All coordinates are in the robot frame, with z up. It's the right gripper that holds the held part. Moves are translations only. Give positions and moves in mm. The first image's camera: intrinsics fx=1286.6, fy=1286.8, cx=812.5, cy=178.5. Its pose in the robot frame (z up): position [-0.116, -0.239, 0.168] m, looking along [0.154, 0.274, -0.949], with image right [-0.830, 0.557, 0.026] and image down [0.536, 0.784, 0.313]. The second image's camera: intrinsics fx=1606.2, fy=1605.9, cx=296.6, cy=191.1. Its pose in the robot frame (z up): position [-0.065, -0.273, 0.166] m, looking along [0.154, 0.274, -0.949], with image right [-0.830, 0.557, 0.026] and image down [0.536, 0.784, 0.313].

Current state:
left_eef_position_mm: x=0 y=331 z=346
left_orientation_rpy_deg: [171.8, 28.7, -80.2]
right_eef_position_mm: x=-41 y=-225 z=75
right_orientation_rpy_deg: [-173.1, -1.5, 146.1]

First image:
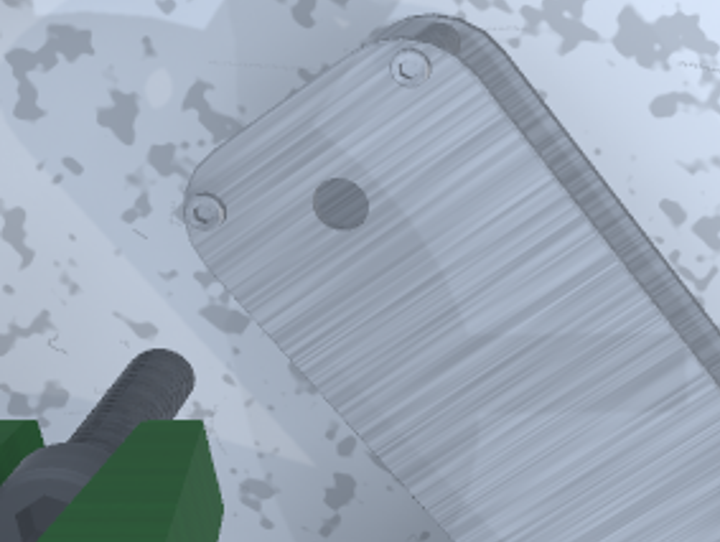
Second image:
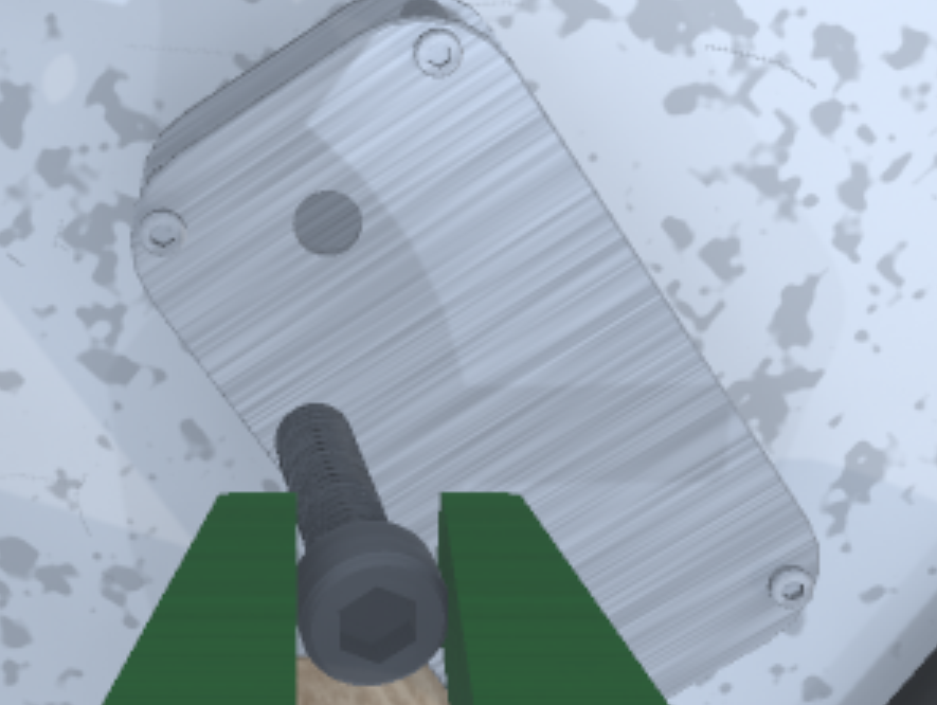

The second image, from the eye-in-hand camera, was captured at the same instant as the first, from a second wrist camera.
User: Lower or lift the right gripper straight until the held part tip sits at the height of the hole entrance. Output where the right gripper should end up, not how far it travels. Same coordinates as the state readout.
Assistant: x=-41 y=-225 z=32
